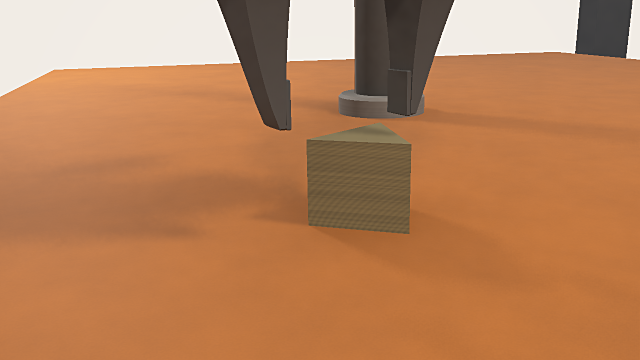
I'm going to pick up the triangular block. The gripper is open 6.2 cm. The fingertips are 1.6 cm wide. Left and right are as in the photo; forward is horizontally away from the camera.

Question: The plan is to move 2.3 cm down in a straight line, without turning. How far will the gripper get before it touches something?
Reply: About 1.0 cm
